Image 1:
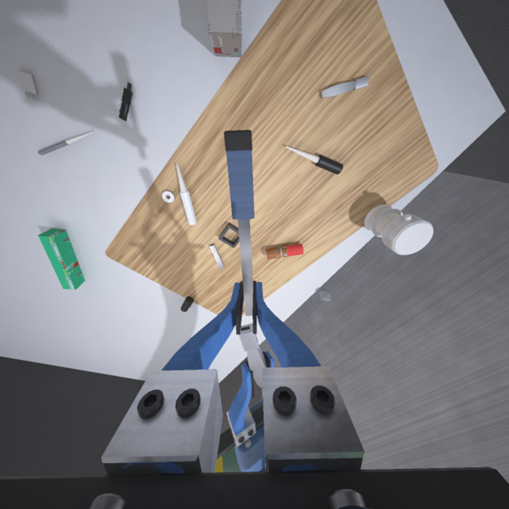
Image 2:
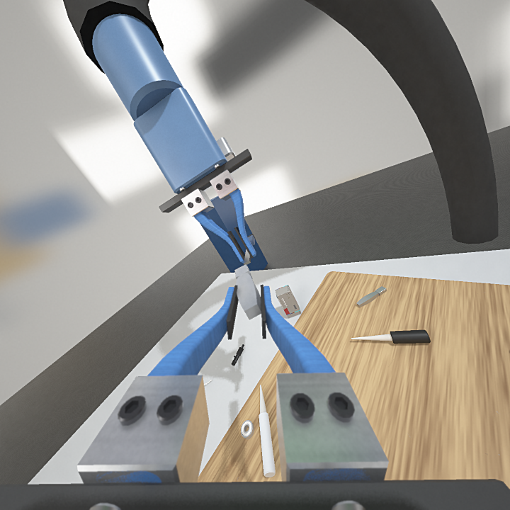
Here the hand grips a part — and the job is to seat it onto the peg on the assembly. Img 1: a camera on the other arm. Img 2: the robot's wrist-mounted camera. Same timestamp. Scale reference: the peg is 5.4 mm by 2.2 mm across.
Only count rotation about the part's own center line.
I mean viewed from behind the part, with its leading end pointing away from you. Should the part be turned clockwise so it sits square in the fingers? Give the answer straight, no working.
yes
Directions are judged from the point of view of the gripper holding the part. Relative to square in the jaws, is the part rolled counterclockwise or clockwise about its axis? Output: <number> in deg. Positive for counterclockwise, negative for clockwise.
+24.4
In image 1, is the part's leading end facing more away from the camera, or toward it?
toward
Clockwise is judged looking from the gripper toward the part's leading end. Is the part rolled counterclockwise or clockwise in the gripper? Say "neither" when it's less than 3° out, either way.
counterclockwise
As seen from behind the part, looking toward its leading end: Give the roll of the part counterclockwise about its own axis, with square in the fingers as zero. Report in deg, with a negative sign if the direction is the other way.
+24.4
